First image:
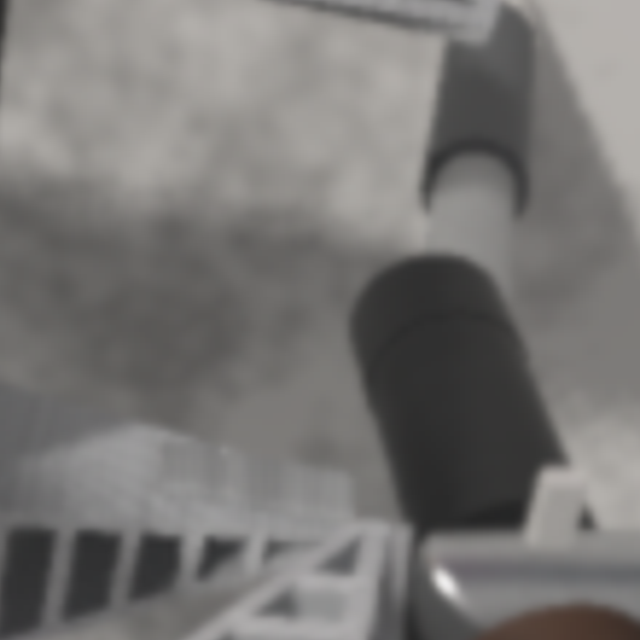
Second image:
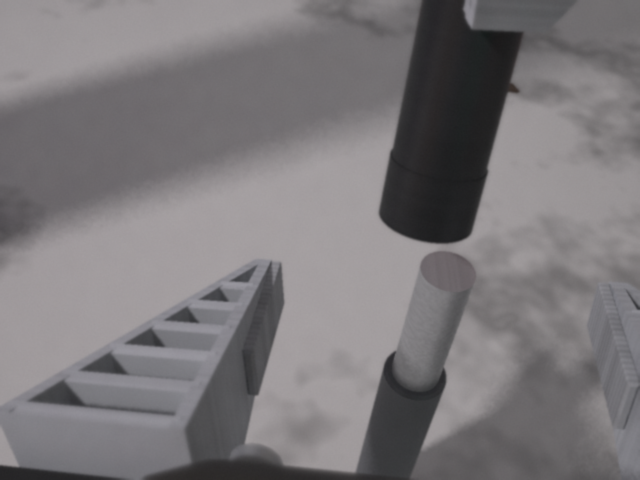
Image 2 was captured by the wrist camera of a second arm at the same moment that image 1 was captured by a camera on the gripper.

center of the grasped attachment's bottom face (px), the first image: x=426, y=319
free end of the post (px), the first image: x=461, y=316
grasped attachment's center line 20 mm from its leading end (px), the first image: x=474, y=460
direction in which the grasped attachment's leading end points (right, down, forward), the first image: [-0.12, -0.62, 0.77]
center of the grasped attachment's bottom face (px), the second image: x=424, y=221
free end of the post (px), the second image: x=448, y=270
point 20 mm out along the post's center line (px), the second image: x=478, y=176
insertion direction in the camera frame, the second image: [-0.09, 0.72, 0.69]
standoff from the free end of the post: 13.4 mm
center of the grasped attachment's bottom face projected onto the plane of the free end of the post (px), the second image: x=408, y=283
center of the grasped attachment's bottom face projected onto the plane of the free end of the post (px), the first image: x=436, y=249

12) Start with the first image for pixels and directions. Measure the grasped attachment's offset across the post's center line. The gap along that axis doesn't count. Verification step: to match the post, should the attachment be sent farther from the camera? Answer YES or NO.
YES

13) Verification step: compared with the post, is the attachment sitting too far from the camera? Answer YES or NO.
NO

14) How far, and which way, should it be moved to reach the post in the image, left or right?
3.2 mm right

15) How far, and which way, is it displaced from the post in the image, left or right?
3.2 mm left

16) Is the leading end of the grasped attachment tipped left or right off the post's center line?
left

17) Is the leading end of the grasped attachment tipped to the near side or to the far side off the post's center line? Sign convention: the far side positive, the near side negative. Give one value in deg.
-3
